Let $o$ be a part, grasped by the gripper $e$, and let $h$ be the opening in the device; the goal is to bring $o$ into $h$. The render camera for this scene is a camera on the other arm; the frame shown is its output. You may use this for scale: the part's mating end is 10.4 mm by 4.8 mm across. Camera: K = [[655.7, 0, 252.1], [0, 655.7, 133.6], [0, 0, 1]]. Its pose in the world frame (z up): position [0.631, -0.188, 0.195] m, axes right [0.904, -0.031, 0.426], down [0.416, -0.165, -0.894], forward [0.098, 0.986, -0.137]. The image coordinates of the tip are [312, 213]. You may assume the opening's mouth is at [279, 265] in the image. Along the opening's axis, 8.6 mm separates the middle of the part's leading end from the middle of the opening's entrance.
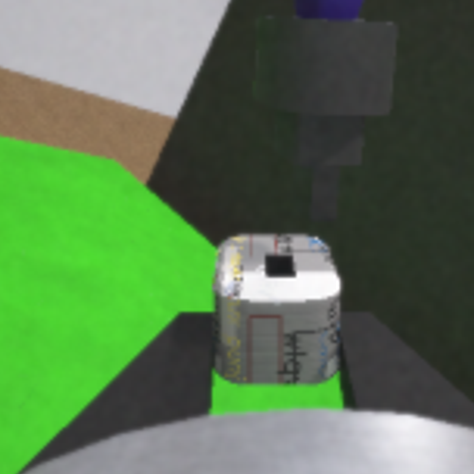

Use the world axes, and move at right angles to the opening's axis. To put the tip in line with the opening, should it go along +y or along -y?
-y
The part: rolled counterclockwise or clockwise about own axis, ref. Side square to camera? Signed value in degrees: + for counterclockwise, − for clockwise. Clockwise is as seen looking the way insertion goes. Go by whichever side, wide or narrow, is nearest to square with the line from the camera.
+22
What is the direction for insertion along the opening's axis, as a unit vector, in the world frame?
[0.43, 0.01, -0.90]
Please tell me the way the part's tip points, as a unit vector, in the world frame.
[0.38, 0.02, -0.92]
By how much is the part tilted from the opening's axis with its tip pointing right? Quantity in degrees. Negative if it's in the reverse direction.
-3
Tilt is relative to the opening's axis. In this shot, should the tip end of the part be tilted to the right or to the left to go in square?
It should be tilted to the right.
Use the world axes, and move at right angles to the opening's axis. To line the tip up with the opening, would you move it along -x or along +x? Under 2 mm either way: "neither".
-x
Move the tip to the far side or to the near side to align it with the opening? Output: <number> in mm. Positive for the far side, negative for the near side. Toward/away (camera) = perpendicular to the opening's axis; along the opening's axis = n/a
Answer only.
-3.9
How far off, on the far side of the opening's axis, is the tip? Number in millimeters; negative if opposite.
+3.9
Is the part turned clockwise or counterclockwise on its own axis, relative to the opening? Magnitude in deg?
Counterclockwise, 16°
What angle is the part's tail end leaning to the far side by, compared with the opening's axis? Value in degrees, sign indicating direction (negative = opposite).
0
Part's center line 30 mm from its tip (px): [323, 46]
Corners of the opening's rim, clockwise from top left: [264, 254], [292, 254], [296, 276], [265, 276]
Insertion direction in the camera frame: [0.00, 0.98, 0.18]
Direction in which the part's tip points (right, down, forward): [-0.05, 0.98, 0.18]
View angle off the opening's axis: 68°
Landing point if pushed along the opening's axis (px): [311, 257]
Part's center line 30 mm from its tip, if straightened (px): [315, 46]
